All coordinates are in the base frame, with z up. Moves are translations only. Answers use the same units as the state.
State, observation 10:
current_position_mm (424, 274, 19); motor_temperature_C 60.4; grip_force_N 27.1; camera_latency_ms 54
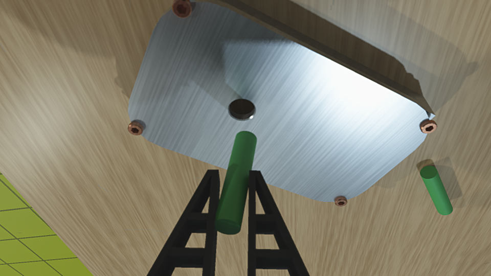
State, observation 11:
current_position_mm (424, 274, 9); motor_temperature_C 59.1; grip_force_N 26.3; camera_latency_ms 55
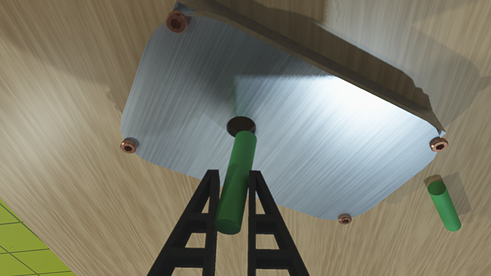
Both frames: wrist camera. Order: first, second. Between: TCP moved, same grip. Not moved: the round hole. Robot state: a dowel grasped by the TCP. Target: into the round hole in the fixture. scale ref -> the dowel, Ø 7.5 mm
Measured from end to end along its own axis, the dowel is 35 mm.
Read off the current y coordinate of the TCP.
274 mm
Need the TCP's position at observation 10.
(424, 274, 19)
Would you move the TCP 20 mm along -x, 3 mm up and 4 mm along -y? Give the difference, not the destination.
(-20, -4, 3)
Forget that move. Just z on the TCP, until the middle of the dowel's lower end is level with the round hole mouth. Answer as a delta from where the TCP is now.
(0, 0, -2)
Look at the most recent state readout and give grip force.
26.3 N
